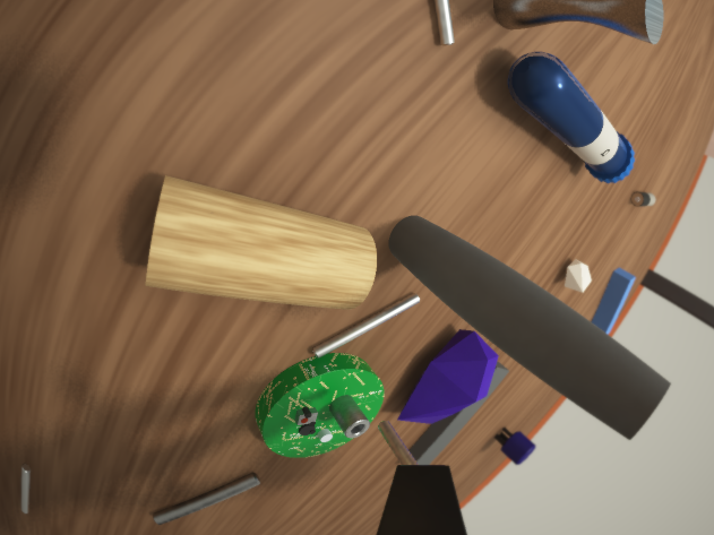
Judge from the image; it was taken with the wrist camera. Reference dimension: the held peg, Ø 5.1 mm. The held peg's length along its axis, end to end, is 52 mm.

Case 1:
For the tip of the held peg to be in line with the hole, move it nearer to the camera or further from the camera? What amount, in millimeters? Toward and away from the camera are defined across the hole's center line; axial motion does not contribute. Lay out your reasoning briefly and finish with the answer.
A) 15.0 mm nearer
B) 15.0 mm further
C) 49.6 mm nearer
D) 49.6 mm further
Tip at x=383, y=423, hole at x=358, y=429
Gap along the axis ≈ 11.8 mm
Pushed straight in, it lands at x=367, y=402
Its miss has a component of 17.8 px nearer to the camera
Scale that way ≈ 1.19 px/mm
Offset = 17.8 / 1.19 = 15.0 mm
Final answer: B

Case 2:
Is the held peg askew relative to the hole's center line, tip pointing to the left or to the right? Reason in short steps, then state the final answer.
Tip at x=383, y=423
10 mm back along its center line: x=395, y=442
If it were straight, that would be at x=397, y=442
The difference has a component of 2.2 px to the left
At about 2.7 px/mm, that's 2.2 / 2.7 = 0.8 mm
Its tail end leans asin(0.8 / 10) = 5° that way, so its tip points to the right
Final answer: right

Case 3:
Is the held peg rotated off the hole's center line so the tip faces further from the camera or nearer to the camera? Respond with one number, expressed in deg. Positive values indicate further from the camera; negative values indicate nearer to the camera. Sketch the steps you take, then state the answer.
Tip at x=383, y=423
10 mm back along its center line: x=395, y=442
If it were straight, that would be at x=397, y=442
The difference has a component of 1.4 px nearer to the camera
At about 1.06 px/mm, that's 1.4 / 1.06 = 1.3 mm
Its tail end leans asin(1.3 / 10) = 7° that way, so its tip points further from the camera
Final answer: +7
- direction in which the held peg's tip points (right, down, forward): [-0.52, -0.37, 0.77]
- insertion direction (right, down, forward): [-0.61, -0.44, 0.66]
